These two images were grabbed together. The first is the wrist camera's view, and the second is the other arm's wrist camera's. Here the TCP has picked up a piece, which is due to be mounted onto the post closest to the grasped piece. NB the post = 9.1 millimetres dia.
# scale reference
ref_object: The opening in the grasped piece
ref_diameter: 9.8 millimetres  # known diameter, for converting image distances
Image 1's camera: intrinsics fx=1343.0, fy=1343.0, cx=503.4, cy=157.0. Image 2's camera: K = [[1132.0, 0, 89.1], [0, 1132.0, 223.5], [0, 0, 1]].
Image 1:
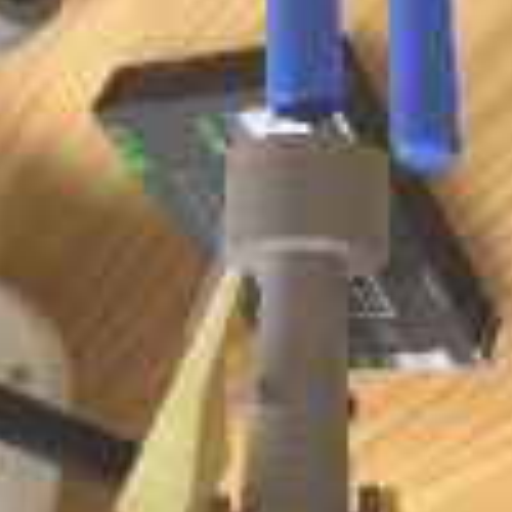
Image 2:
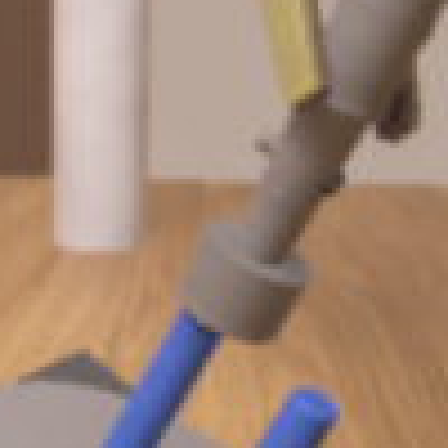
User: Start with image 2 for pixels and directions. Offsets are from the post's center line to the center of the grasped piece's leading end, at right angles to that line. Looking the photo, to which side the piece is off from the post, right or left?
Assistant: Right
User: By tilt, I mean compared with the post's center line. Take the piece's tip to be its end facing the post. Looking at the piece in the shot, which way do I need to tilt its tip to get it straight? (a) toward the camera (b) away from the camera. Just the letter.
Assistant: a
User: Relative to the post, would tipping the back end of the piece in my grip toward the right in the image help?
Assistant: Yes
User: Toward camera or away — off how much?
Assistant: 3 mm toward the camera.
